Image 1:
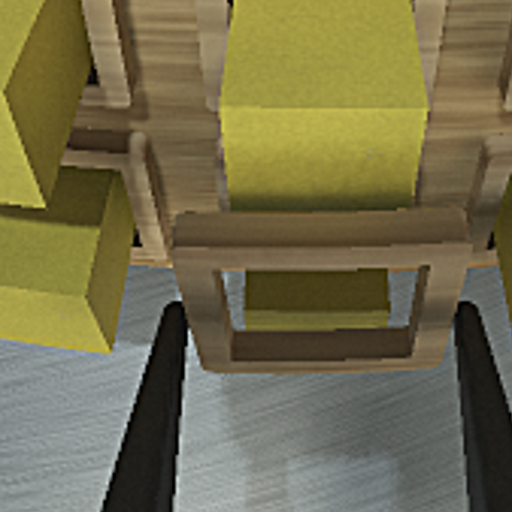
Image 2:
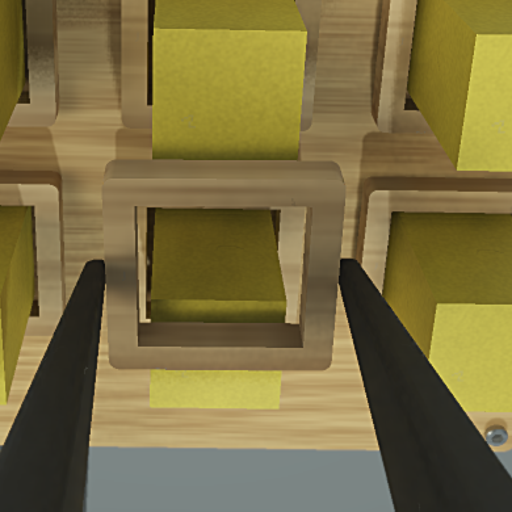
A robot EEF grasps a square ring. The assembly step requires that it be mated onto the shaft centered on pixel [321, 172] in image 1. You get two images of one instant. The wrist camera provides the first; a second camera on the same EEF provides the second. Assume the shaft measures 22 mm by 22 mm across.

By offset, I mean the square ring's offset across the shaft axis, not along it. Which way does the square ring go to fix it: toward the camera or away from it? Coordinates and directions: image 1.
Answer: Toward the camera, 21.5 mm.
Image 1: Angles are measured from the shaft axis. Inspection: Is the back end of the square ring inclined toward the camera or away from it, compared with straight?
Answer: The back end is inclined 2° toward the camera.
